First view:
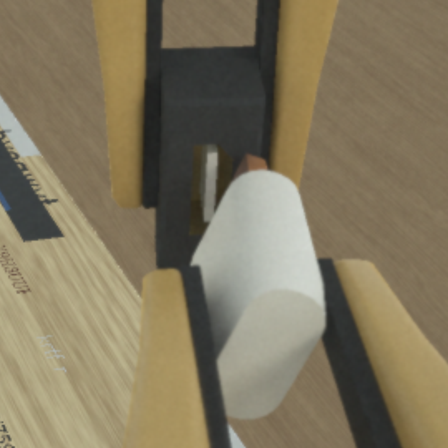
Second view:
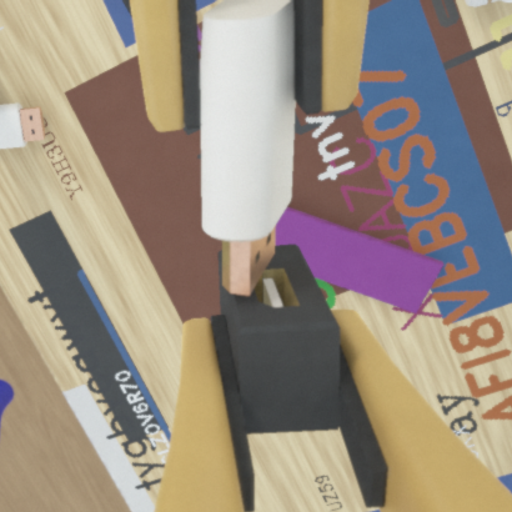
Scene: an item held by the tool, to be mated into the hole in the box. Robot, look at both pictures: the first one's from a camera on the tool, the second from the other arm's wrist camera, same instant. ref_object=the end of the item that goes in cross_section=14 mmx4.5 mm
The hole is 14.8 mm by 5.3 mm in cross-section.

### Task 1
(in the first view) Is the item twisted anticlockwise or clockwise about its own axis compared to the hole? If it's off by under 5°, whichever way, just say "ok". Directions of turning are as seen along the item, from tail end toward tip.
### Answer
Clockwise

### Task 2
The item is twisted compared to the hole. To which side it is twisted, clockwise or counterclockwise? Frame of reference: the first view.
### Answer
Clockwise

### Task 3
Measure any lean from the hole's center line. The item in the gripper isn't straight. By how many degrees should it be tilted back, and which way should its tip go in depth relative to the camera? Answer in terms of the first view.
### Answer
6.5°, tip toward the camera

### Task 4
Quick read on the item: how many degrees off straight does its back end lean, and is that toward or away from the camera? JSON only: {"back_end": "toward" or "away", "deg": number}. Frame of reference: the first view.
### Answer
{"back_end": "toward", "deg": 6.5}
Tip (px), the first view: (238, 201)
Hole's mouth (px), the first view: (211, 191)
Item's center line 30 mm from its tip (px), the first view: (257, 320)
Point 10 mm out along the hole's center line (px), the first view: (216, 232)
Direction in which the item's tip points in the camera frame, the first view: [0.14, -0.50, 0.85]
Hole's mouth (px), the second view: (272, 287)
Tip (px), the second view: (247, 272)
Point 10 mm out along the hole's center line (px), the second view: (271, 221)
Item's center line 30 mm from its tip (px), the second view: (250, 64)
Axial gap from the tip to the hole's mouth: 2.4 mm
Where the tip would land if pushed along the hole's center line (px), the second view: (247, 288)
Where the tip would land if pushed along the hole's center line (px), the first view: (237, 192)

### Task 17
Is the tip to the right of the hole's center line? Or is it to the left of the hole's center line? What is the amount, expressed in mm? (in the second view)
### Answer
Left, 3.6 mm

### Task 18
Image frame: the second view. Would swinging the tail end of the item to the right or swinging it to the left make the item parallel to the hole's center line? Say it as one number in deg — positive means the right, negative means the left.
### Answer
-2.2

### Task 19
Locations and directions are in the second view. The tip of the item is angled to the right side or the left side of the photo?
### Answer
It is angled to the left side.
